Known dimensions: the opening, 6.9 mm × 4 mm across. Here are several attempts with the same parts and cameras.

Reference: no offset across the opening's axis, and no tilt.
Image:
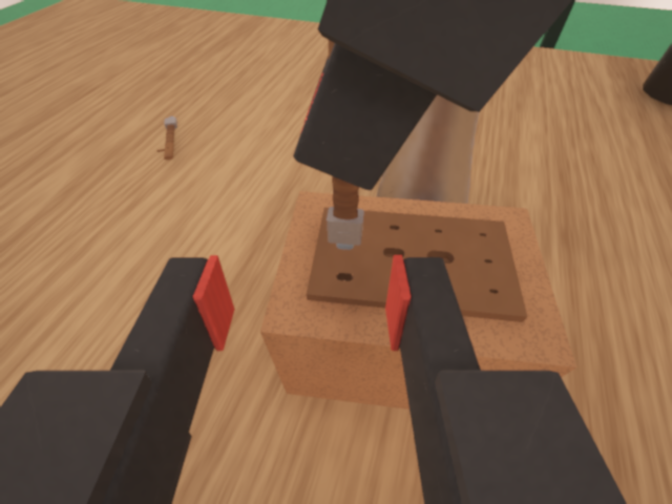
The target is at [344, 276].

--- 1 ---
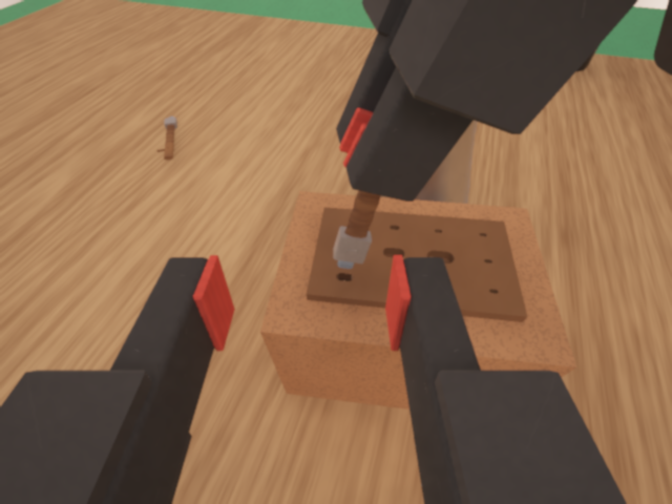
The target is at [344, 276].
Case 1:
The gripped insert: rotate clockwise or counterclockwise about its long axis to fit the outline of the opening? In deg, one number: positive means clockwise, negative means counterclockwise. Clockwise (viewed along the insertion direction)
8
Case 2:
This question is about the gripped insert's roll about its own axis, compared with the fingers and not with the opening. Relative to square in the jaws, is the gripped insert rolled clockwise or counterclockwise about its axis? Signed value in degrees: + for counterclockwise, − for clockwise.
-8
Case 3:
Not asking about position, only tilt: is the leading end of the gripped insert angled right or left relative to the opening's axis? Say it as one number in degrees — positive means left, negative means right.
14

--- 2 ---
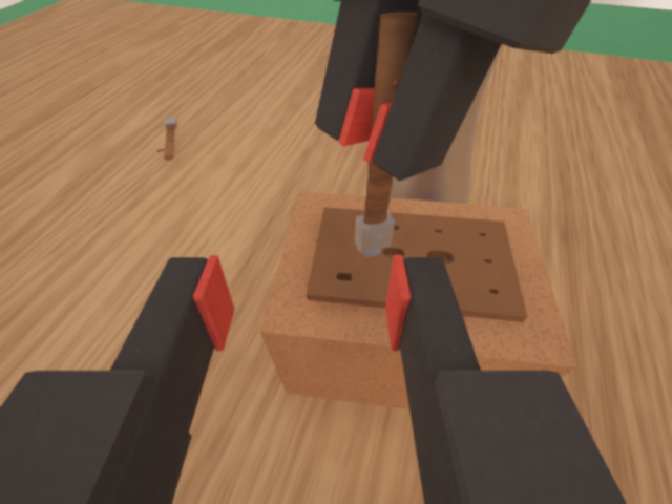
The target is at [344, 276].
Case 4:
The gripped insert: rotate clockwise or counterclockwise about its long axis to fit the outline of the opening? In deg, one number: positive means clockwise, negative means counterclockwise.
24
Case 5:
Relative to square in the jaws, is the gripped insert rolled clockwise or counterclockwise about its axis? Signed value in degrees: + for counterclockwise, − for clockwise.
-28
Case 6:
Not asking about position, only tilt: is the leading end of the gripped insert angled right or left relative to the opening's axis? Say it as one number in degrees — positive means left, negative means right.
1

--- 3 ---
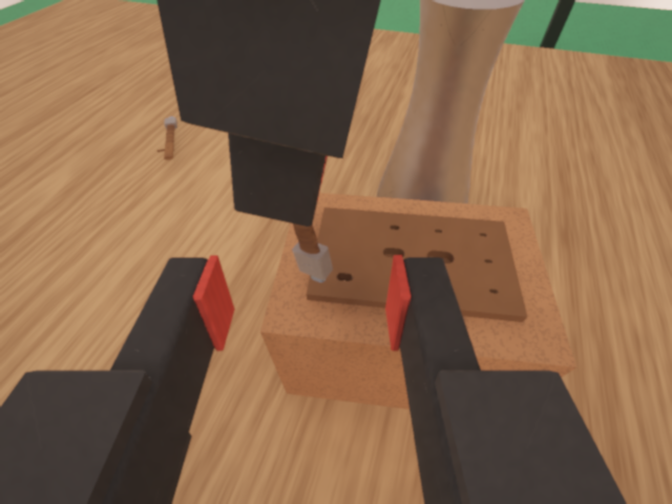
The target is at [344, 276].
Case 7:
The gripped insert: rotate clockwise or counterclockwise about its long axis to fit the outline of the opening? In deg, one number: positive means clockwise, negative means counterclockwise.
-25
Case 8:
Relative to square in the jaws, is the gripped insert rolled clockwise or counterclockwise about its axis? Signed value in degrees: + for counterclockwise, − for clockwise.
-24
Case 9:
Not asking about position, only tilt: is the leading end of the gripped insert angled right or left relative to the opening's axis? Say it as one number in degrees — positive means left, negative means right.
-8

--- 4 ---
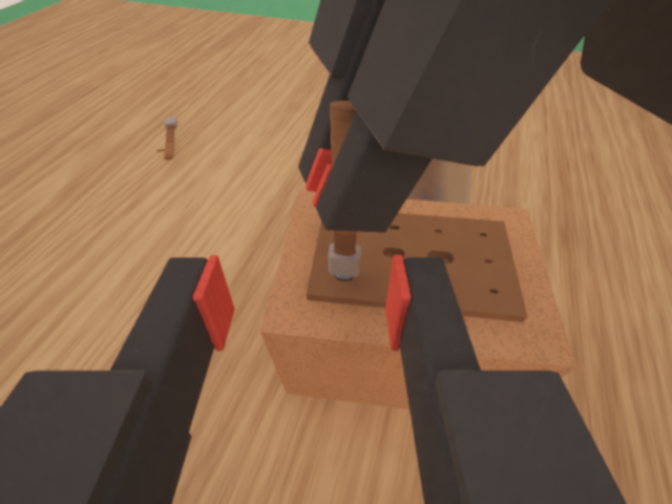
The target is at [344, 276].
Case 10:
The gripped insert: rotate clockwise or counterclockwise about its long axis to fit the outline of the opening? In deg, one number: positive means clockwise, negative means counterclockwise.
0
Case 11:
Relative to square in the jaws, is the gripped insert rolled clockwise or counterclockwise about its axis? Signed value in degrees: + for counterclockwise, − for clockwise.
-26
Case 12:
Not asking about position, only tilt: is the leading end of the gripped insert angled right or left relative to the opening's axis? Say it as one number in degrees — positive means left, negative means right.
0

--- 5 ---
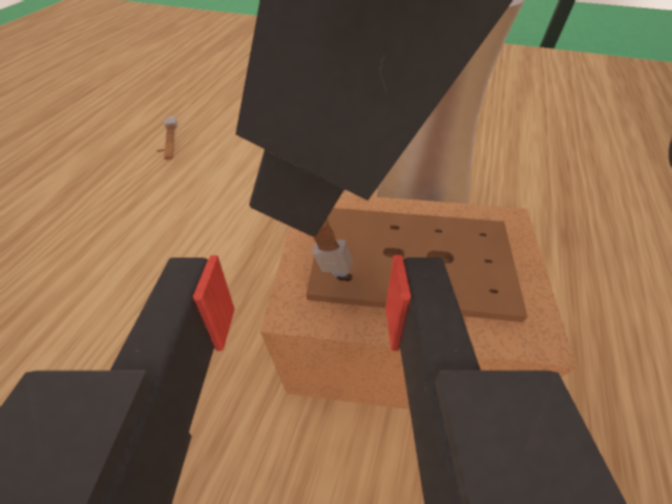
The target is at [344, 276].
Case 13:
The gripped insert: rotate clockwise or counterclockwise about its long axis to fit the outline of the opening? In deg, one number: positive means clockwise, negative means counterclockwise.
-7
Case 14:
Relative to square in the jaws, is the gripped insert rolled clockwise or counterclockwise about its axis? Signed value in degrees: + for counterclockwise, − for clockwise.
0
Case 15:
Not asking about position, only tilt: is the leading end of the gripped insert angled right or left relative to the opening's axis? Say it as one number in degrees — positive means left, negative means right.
-16

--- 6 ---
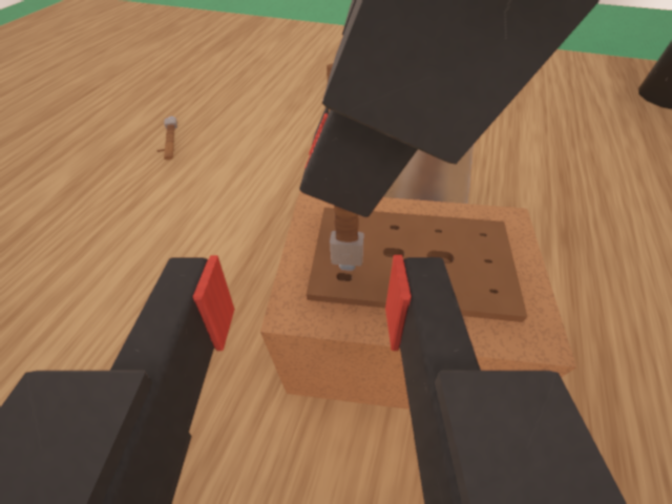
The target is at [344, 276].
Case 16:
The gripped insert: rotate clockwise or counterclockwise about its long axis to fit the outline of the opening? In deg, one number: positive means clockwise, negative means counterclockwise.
1
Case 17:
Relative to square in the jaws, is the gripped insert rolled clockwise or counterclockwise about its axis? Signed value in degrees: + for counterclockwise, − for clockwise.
1
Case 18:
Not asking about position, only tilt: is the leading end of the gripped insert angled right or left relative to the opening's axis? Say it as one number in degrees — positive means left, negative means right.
-1
